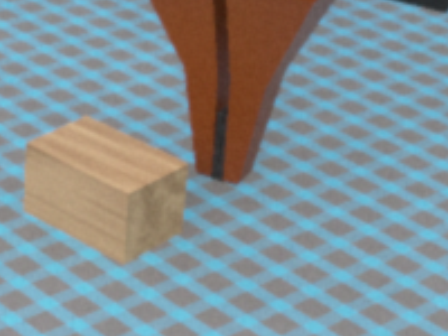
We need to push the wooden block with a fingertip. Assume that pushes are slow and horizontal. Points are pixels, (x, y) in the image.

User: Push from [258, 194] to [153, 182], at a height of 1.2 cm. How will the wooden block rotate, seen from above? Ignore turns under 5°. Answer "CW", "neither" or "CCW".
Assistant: neither
